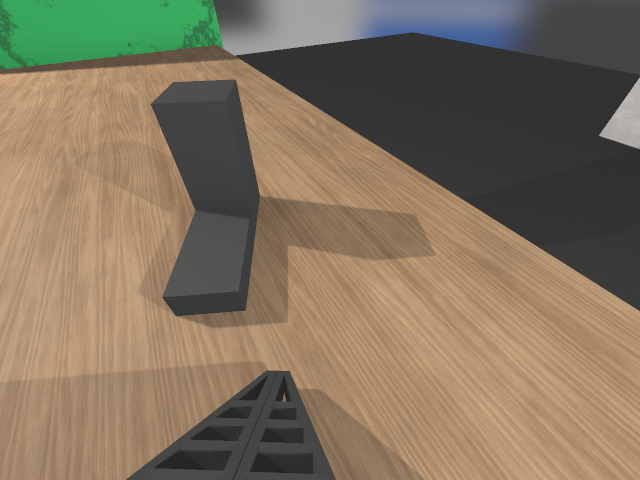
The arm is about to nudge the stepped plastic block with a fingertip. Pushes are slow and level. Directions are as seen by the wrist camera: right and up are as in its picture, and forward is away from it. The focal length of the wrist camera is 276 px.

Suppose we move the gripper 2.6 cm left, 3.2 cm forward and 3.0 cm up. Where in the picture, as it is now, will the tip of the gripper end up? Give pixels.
(235, 284)

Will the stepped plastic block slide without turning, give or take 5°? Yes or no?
Yes
